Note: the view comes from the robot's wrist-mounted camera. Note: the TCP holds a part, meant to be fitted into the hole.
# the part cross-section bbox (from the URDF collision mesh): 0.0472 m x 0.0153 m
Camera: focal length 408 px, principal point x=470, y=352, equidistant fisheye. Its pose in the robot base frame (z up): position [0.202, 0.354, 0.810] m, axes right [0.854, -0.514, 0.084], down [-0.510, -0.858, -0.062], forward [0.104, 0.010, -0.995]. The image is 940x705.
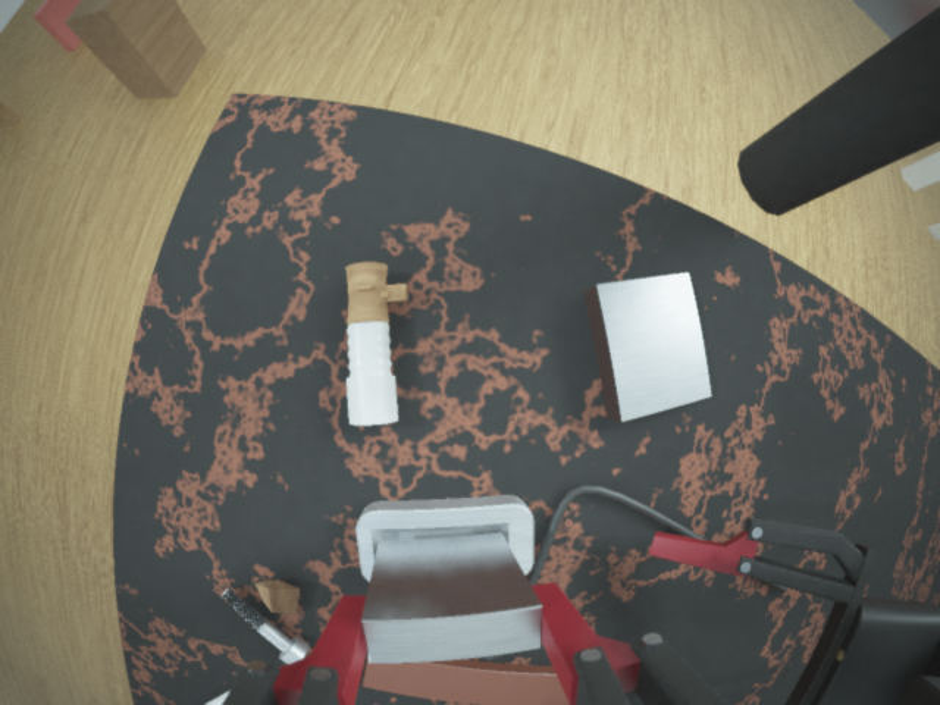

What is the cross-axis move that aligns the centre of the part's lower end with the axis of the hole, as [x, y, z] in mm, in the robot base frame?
[-0.1, 0.1, 0.0]
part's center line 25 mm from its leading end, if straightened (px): x=443, y=585
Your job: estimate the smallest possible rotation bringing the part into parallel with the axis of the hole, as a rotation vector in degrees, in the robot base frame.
[-1, -2, 0]
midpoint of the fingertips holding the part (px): x=450, y=606
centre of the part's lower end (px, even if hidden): x=441, y=555
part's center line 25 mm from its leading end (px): x=446, y=585
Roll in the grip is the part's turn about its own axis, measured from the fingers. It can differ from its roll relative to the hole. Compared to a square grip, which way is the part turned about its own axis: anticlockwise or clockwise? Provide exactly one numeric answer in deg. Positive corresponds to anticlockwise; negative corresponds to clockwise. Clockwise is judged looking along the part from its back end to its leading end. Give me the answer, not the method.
0
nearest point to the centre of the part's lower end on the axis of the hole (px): x=441, y=555
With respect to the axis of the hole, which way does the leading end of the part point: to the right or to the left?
left
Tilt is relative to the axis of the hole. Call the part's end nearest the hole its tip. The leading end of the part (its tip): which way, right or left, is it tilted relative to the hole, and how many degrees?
Left, 2°
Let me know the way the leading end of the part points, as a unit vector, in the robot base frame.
[-0.03, 0.02, -1.00]
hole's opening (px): x=441, y=552
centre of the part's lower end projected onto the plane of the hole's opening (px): x=441, y=552
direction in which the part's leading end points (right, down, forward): [-0.12, 0.06, 0.99]
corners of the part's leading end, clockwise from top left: x=380, y=541, x=500, y=533, x=501, y=565, x=384, y=573
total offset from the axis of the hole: 0 mm
